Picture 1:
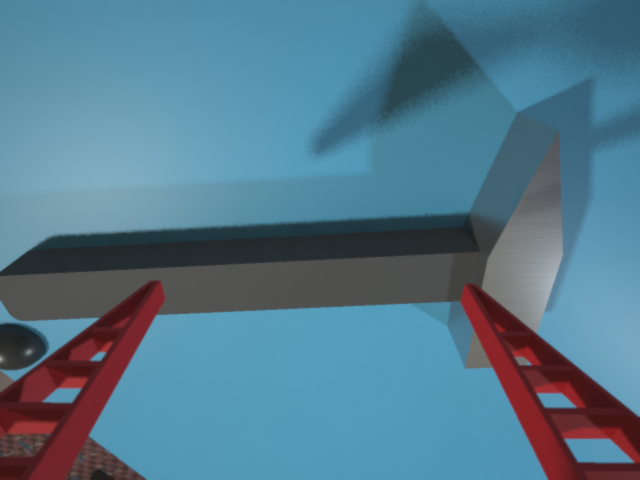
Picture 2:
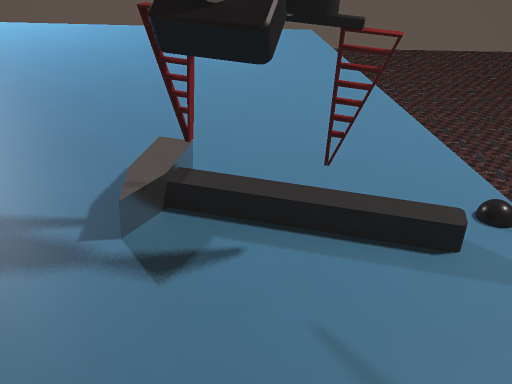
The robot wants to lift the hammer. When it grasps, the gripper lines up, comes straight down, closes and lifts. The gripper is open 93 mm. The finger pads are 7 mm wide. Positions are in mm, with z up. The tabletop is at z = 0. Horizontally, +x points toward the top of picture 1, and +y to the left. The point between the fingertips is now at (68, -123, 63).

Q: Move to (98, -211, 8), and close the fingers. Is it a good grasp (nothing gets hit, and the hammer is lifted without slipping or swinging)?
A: No.

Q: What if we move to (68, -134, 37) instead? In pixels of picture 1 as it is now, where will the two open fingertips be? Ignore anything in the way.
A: (220, 246) and (470, 248)

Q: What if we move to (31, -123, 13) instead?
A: (218, 285) and (412, 288)

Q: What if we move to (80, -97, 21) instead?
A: (130, 199) and (367, 202)

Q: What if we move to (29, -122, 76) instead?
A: (171, 407) and (451, 409)

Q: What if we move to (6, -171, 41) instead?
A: (320, 369) and (527, 371)

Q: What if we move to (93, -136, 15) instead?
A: (230, 162) and (469, 165)

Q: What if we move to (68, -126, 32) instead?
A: (202, 239) and (443, 242)
